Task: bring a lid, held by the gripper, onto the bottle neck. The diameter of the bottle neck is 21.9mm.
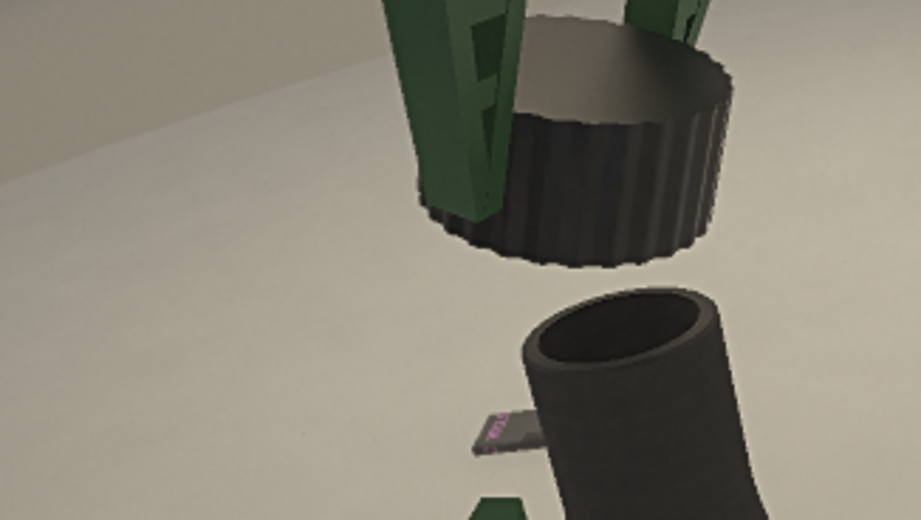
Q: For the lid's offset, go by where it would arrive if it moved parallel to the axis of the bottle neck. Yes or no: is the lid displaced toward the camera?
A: Yes
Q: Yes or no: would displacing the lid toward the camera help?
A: No
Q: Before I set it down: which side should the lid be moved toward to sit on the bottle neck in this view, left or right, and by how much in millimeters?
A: Right, 2.3 millimeters
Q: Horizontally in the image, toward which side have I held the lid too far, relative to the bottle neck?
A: The left.
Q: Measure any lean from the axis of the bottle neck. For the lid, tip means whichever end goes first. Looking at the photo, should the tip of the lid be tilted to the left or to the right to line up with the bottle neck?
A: To the right.
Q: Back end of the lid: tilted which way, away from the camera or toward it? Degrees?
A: Toward the camera, 11°
